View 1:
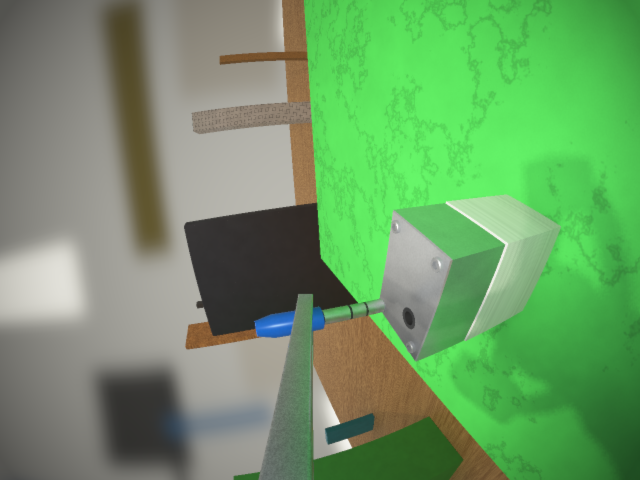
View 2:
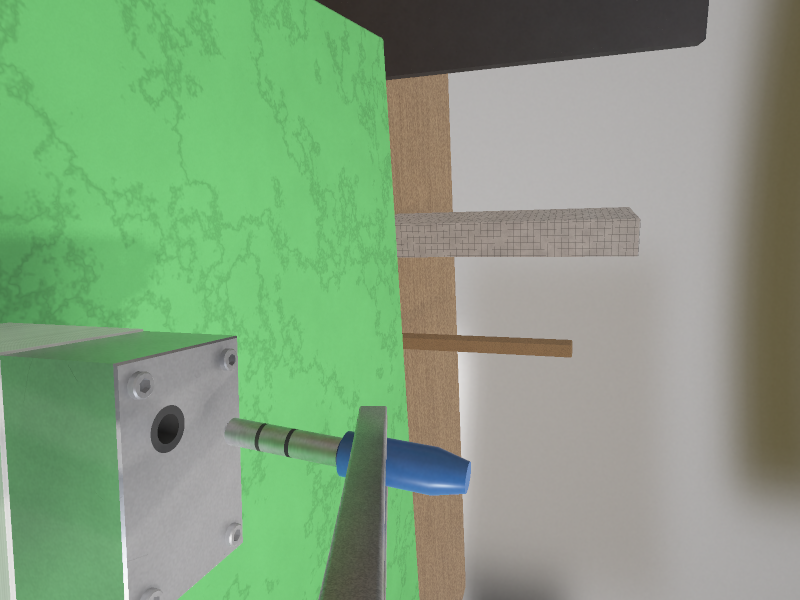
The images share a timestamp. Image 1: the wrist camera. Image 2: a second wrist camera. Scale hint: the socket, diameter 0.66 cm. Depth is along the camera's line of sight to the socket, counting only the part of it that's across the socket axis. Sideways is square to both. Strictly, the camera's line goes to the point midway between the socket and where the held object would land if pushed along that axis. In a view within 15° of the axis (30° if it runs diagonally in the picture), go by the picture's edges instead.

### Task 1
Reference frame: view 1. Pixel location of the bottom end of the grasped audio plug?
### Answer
(382, 304)

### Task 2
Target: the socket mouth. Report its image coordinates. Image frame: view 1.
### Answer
(408, 318)

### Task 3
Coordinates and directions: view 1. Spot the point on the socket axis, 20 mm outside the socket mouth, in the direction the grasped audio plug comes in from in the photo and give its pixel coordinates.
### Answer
(369, 330)

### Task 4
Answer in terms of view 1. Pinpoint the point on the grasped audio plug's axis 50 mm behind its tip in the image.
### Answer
(273, 326)

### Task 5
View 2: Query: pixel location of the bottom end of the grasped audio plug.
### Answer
(229, 430)

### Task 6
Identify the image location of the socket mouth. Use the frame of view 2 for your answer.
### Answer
(168, 428)

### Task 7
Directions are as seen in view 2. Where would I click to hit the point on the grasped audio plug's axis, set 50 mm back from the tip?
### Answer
(434, 470)

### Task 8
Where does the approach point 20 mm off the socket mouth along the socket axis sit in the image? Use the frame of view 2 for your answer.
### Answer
(245, 437)

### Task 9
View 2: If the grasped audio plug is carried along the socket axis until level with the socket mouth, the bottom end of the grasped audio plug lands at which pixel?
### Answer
(198, 427)

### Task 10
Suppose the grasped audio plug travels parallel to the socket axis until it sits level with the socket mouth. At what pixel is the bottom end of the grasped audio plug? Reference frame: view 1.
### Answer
(399, 300)

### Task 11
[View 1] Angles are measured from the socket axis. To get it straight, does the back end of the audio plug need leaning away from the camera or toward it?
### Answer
Away from the camera

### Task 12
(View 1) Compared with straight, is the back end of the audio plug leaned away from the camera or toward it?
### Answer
Toward the camera

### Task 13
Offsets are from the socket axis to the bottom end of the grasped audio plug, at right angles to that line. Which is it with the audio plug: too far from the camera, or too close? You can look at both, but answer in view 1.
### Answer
Too far from the camera, 4.1 mm.

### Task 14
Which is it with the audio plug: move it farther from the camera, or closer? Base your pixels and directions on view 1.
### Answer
Move it closer to the camera, 4.1 mm.

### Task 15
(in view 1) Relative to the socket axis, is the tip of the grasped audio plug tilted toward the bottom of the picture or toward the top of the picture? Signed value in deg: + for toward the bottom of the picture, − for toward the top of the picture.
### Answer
2.3
